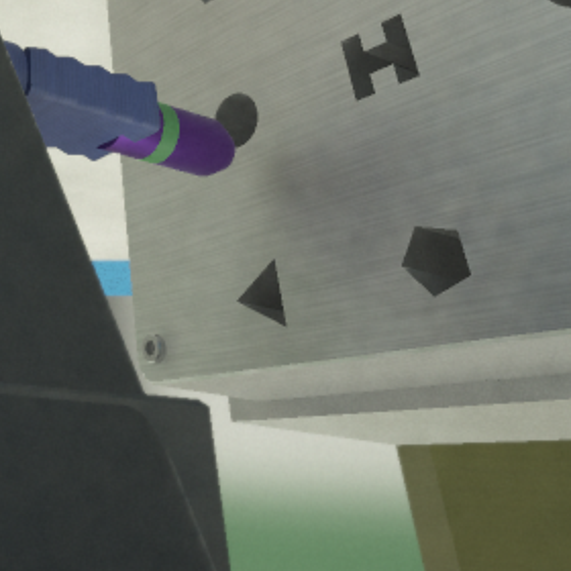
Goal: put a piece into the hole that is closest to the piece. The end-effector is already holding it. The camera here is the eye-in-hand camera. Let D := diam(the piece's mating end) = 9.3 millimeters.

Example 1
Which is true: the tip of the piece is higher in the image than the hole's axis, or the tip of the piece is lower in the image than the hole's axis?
lower
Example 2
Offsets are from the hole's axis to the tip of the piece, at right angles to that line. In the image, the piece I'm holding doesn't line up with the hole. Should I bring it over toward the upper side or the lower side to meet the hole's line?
upper
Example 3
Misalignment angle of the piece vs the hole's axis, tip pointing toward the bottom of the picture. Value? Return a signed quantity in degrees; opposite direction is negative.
0.0
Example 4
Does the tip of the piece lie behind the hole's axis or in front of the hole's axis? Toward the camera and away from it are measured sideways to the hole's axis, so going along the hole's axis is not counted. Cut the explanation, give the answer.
in front
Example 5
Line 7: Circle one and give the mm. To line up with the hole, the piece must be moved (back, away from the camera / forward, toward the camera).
Back, away from the camera, 6.9 mm
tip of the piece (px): [220, 151]
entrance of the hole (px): [235, 120]
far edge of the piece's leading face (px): [206, 146]
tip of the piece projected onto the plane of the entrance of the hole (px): [257, 162]
